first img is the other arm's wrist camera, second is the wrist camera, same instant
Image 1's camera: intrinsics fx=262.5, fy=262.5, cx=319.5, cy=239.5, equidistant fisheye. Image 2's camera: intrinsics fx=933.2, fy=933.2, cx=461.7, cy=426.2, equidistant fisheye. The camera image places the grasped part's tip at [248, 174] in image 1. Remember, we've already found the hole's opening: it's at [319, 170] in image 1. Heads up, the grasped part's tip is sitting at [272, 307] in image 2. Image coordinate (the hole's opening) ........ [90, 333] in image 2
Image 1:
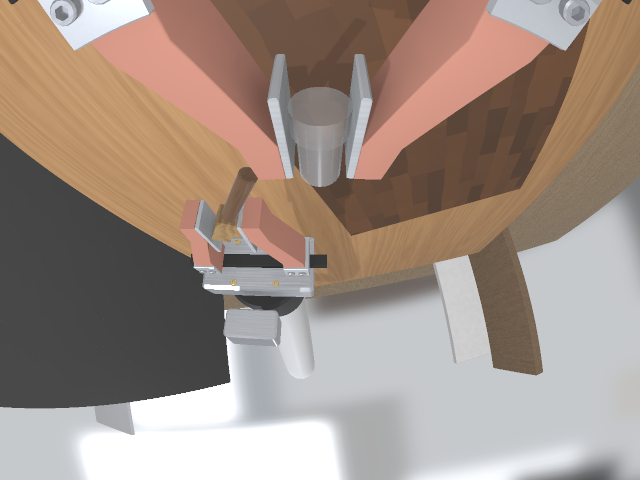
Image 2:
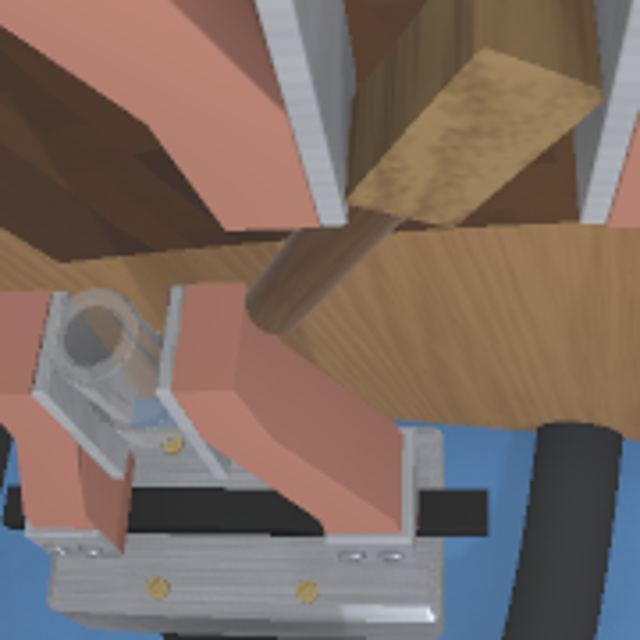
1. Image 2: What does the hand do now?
Tilt the grasped part's tail end 29° left, pivoting on its tip. Move the grasped part 26.4 mm left and 1.7 mm down in the image. Then guide it straight in.
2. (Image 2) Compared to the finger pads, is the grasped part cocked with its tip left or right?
Left
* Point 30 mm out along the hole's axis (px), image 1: [319, 210]
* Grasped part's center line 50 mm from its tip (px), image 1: [225, 224]
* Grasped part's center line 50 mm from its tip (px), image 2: [459, 102]
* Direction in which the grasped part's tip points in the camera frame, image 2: [-0.48, 0.24, 0.84]
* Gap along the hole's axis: 3.3 mm
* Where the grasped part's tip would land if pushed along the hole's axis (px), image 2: [277, 317]
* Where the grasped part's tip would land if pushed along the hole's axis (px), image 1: [246, 169]
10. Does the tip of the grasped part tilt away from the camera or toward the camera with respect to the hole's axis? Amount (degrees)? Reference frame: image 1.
Toward, 7°
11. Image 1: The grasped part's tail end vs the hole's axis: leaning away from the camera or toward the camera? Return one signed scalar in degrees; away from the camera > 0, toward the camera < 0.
+7
